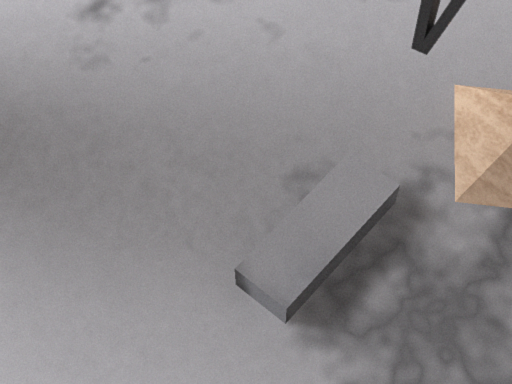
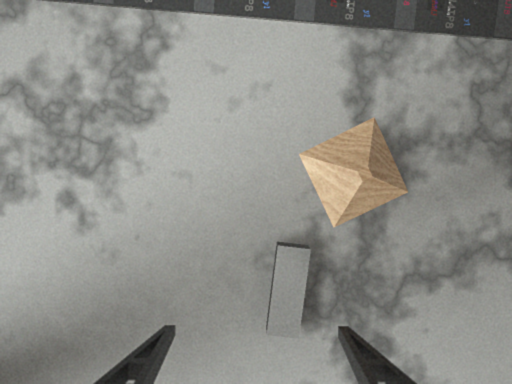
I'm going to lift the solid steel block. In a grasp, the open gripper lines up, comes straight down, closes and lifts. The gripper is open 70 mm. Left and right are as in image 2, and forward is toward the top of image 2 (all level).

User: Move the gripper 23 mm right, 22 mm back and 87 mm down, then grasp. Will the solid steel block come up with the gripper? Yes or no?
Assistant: Yes

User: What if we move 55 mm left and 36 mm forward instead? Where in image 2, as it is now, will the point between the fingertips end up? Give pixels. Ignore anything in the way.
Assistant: (125, 249)

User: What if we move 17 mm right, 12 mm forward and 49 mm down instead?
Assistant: (286, 267)
